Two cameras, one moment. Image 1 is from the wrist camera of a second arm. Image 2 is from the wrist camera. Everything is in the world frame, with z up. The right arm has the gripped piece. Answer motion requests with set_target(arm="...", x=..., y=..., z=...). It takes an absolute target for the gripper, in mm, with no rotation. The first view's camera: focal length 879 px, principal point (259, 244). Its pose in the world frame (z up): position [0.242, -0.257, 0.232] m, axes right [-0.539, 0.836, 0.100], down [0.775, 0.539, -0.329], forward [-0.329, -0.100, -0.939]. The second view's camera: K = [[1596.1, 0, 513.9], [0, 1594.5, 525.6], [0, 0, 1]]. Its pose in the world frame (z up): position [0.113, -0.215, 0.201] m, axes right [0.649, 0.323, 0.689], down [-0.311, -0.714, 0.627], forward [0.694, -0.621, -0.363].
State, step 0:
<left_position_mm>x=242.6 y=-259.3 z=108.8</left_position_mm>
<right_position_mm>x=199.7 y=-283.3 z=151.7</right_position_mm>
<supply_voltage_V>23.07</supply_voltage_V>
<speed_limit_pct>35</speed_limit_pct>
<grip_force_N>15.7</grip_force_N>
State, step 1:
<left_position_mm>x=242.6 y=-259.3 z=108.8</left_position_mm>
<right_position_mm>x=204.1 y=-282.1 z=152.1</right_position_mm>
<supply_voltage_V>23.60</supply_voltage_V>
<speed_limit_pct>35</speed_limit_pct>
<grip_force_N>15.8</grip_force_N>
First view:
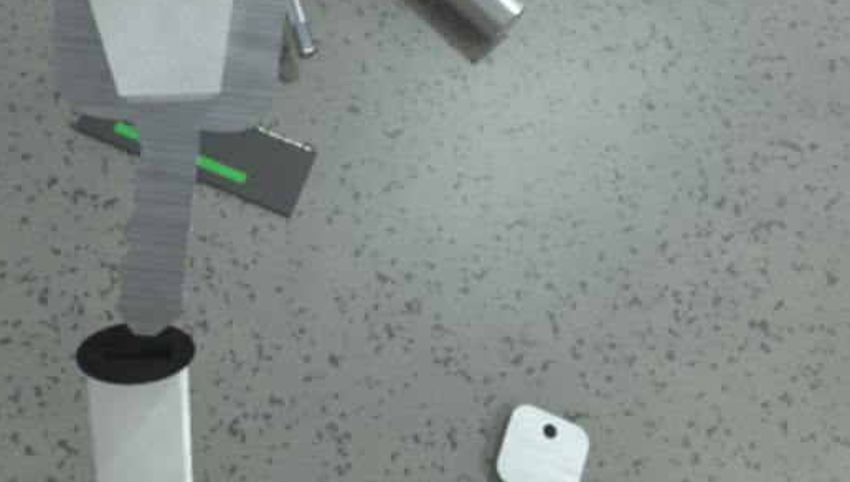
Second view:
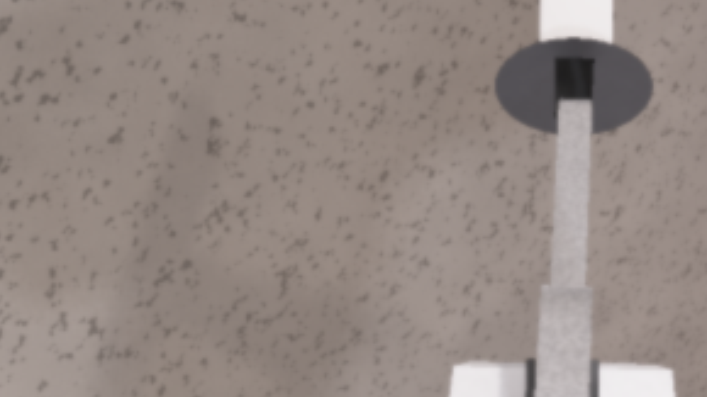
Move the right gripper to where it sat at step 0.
set_target(arm="right", x=199.7, y=-283.3, z=151.7)
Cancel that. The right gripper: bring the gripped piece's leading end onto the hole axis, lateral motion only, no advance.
set_target(arm="right", x=204.7, y=-283.2, z=151.8)
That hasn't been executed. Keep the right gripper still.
set_target(arm="right", x=204.1, y=-282.1, z=152.1)
